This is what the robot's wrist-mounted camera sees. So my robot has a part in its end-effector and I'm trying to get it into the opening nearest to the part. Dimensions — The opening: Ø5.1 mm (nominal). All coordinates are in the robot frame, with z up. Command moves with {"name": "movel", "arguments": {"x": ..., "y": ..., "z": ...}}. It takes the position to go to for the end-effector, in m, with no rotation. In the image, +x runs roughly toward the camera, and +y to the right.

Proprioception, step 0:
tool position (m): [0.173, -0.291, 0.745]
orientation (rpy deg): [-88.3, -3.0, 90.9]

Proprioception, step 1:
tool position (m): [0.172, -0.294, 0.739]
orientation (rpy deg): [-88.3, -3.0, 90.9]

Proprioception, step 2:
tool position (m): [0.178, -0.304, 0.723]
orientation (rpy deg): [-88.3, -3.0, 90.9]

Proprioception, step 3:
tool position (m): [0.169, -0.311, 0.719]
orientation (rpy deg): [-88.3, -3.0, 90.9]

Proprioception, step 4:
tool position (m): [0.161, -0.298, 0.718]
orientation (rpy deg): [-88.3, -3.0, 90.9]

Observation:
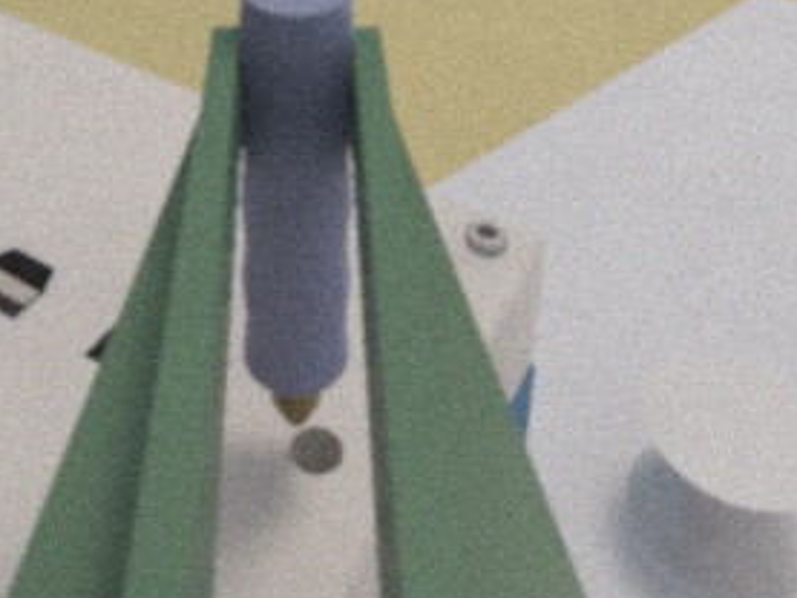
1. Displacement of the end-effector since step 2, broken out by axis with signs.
[-0.017, 0.006, -0.005]

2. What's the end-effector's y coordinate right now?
-0.298

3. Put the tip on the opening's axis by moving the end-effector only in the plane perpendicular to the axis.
{"name": "movel", "arguments": {"x": 0.162, "y": -0.296, "z": 0.718}}
